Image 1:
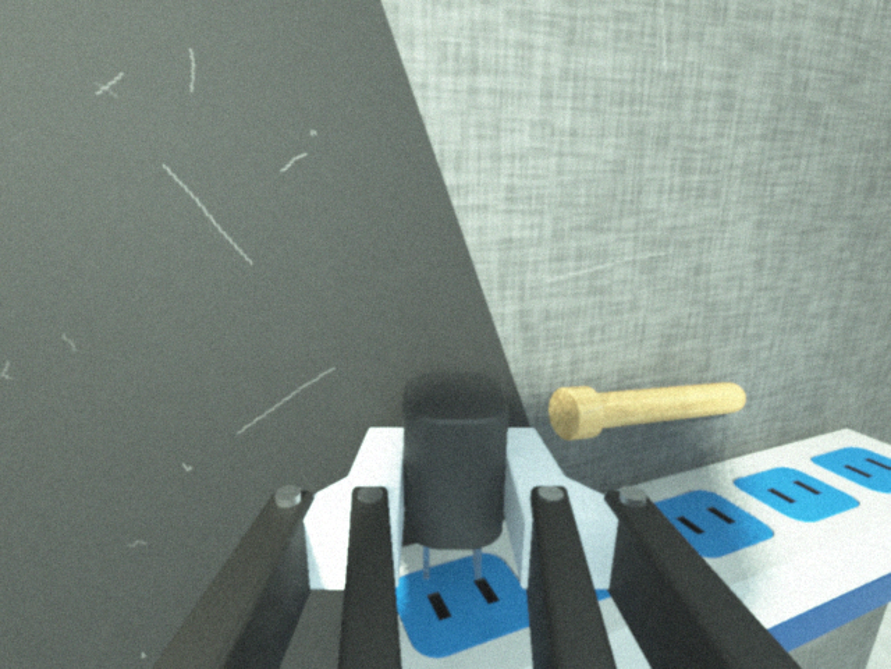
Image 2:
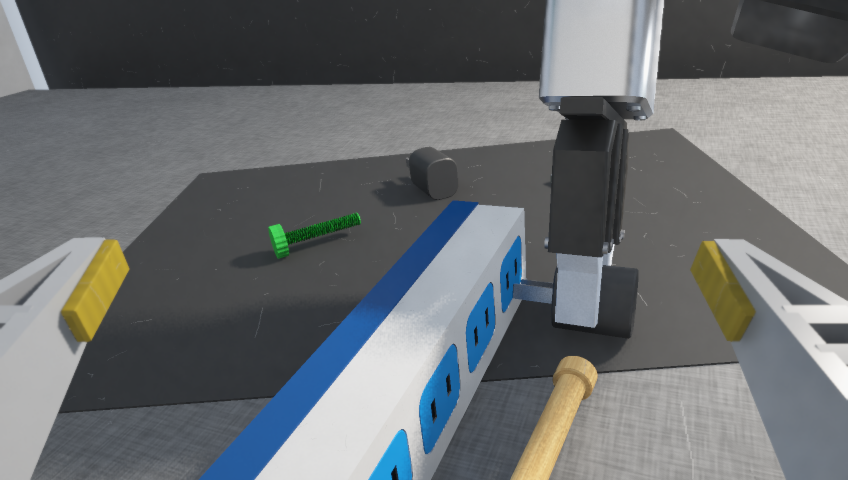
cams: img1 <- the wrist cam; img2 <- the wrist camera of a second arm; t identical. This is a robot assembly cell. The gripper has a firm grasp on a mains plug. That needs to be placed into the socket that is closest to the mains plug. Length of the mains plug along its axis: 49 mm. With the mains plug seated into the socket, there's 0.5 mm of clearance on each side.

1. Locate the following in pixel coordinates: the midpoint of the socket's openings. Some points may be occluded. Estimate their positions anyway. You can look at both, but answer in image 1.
(463, 597)
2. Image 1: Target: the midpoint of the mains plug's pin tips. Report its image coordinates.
(451, 570)
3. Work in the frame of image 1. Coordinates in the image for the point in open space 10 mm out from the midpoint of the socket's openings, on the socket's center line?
(464, 563)
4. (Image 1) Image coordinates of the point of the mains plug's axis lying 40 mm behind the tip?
(453, 428)
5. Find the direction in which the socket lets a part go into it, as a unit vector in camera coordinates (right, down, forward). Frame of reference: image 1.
[-0.01, 0.96, 0.30]
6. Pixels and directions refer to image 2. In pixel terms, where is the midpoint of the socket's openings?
(511, 273)
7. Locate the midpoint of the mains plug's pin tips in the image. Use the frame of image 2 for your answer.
(516, 288)
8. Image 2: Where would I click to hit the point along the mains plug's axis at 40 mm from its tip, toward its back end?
(612, 300)
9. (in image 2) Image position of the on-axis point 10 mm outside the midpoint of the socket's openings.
(534, 276)
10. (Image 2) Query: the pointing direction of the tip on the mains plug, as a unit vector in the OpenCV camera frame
[-0.92, -0.09, 0.39]
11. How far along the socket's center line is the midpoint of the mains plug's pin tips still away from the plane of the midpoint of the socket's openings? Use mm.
2 mm
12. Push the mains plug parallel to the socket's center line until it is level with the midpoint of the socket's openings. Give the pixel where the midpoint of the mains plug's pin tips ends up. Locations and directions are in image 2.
(512, 287)
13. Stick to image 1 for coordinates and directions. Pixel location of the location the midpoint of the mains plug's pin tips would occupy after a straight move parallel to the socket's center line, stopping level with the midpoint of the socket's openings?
(451, 577)
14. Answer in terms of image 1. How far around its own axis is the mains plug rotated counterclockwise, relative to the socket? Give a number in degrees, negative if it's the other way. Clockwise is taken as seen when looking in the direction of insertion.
-22
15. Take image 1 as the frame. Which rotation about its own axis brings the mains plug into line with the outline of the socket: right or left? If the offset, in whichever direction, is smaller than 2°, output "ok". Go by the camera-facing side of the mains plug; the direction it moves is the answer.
right
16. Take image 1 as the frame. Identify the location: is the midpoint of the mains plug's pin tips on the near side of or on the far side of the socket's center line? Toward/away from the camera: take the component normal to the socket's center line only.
far side
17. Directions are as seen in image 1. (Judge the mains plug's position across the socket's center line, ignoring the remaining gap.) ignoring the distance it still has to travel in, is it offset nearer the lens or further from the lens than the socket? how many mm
further from the lens, 6 mm
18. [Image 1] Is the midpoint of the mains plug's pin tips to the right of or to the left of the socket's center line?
left
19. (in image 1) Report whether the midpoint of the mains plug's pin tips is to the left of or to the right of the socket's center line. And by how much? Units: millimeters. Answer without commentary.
left, 3 mm
